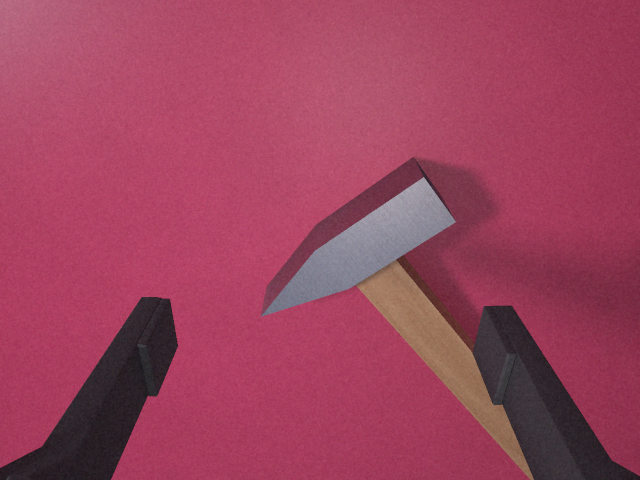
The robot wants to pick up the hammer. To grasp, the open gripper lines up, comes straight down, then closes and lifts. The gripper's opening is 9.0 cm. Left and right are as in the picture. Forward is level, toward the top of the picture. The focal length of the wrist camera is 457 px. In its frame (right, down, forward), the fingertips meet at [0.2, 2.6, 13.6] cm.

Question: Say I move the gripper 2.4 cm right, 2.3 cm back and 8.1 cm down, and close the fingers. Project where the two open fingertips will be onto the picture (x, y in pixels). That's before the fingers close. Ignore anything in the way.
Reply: [282, 251] and [471, 255]

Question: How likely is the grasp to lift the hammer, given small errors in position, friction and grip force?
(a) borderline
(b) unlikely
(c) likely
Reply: a
